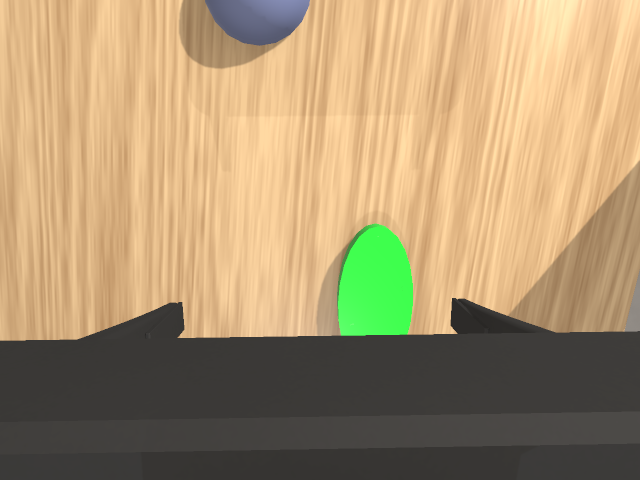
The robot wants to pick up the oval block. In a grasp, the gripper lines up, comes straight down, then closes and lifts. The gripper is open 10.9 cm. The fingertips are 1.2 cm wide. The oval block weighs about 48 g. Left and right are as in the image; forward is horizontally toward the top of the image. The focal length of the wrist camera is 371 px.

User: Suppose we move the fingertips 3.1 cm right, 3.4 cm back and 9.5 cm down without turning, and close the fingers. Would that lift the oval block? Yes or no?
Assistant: Yes
